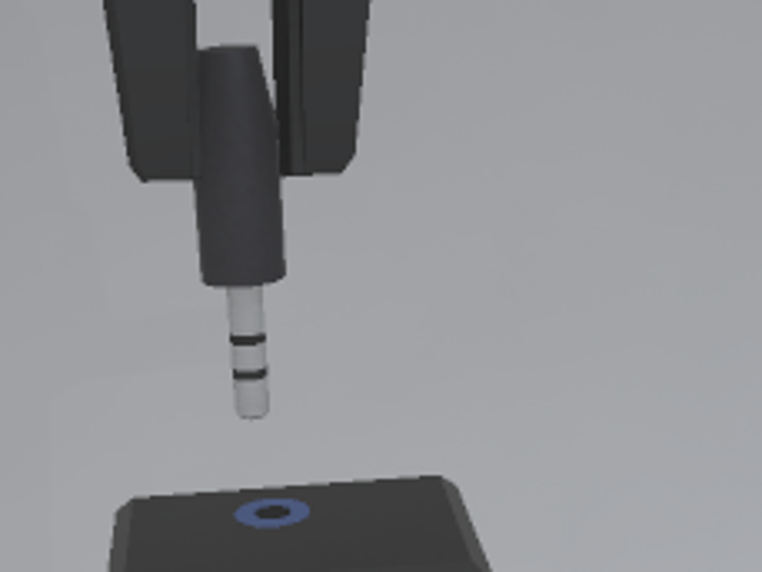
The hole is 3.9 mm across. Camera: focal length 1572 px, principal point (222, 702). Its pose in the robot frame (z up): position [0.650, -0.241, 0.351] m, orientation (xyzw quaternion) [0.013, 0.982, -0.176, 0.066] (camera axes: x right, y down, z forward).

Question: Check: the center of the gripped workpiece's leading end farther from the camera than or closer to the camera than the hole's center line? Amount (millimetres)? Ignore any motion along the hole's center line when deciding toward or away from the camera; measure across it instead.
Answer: farther, 0.3 mm
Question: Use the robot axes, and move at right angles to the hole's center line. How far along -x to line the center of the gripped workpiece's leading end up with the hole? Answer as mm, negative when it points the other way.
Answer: 1.4
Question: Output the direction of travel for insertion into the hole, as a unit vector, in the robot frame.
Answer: [0.03, 0.66, -0.75]
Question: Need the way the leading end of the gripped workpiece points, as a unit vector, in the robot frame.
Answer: [0.03, 0.66, -0.75]
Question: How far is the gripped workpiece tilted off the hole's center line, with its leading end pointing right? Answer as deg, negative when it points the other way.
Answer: 0
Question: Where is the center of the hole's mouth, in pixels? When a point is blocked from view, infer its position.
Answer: (272, 512)
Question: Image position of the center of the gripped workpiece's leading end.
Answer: (253, 416)
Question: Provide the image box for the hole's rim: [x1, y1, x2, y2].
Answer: [254, 505, 291, 519]
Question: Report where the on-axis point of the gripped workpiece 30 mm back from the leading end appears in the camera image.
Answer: (231, 103)
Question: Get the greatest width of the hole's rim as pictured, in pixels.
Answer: 37 px
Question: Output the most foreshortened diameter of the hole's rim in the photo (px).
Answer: 14 px
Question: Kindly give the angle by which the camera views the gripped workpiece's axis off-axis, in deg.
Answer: 72°
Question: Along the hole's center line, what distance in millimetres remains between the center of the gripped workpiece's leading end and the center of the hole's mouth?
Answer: 10.5 mm
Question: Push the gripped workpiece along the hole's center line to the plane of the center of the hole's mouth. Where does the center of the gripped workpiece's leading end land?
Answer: (259, 512)
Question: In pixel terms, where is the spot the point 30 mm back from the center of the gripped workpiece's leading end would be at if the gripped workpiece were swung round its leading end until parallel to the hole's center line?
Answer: (231, 103)
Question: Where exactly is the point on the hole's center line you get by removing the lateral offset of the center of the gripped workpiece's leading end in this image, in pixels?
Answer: (266, 416)
